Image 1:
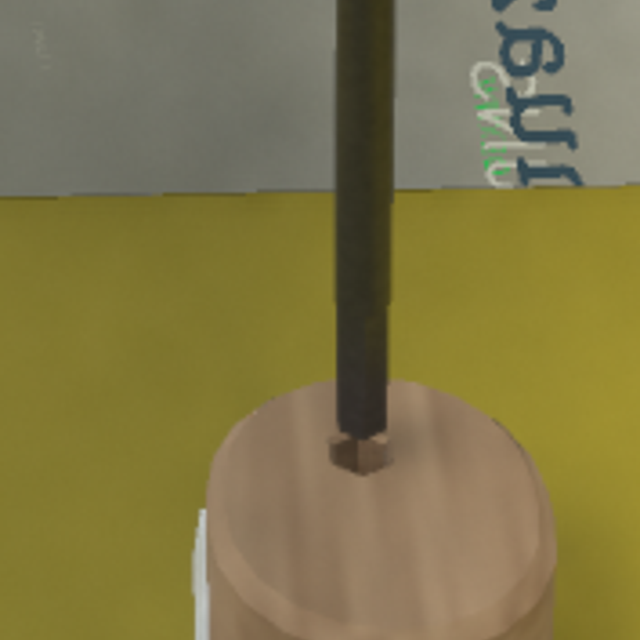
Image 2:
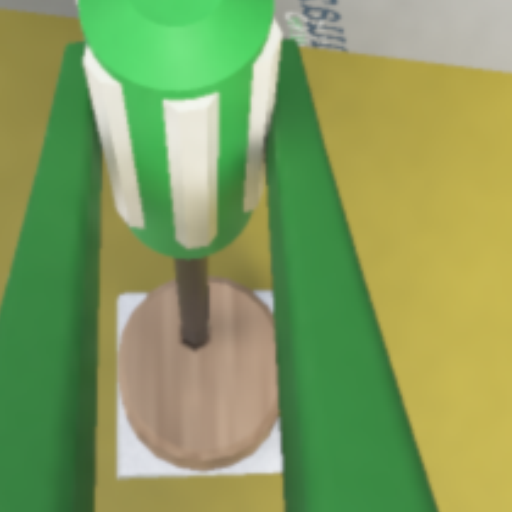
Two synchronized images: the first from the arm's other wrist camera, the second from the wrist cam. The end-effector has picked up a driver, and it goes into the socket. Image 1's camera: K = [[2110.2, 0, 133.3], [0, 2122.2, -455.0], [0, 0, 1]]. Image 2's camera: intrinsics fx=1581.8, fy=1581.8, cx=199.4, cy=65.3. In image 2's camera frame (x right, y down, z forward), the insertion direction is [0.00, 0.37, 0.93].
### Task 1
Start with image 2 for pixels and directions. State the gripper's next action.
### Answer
It's lined up and straight, so slide it straight in.
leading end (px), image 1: [361, 423]
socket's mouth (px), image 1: [360, 450]
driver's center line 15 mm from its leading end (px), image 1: [363, 232]
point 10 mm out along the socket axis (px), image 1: [362, 323]
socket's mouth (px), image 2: [195, 334]
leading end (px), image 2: [195, 331]
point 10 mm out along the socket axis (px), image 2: [195, 317]
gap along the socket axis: 2.2 mm
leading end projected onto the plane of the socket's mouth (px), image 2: [195, 334]
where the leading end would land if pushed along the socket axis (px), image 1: [360, 450]
